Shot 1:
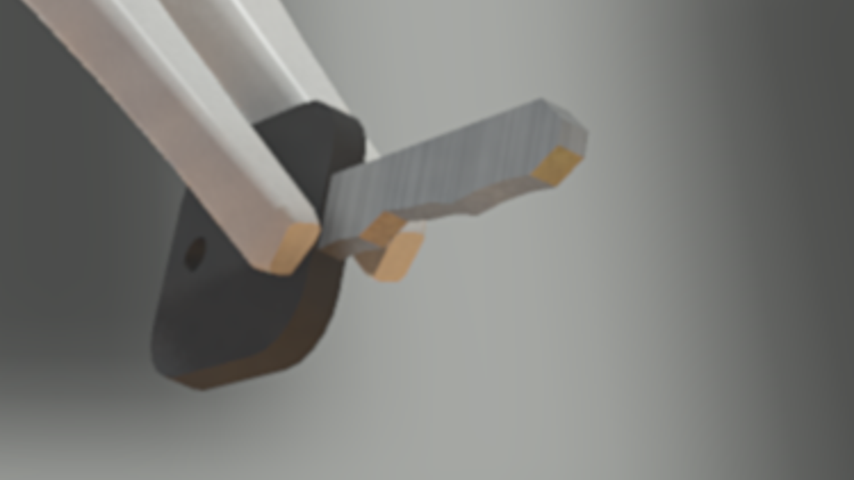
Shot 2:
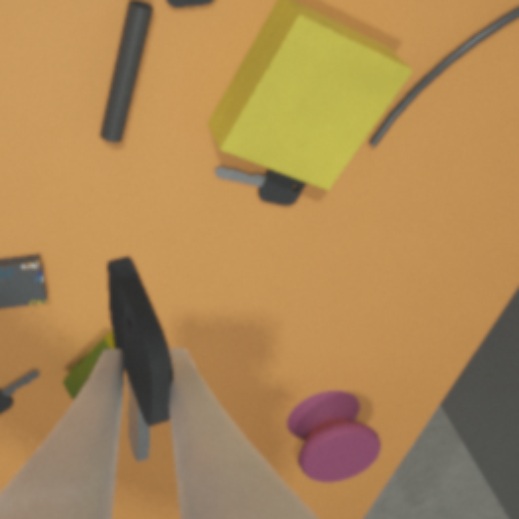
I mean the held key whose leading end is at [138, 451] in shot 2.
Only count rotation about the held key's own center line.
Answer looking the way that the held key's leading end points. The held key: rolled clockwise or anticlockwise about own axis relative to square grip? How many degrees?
18° anticlockwise
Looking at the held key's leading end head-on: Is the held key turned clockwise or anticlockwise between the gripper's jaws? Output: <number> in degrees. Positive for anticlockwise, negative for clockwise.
-18
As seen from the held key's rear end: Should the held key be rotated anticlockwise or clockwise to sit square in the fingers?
clockwise
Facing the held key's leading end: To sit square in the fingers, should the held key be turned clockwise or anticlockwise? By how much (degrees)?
18° anticlockwise
